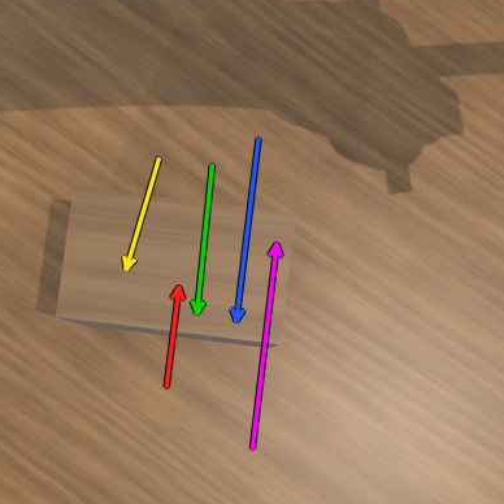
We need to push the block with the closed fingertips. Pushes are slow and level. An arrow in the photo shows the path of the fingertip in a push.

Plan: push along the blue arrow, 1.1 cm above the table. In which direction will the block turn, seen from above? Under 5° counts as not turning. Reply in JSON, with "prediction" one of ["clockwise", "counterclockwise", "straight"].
{"prediction": "clockwise"}
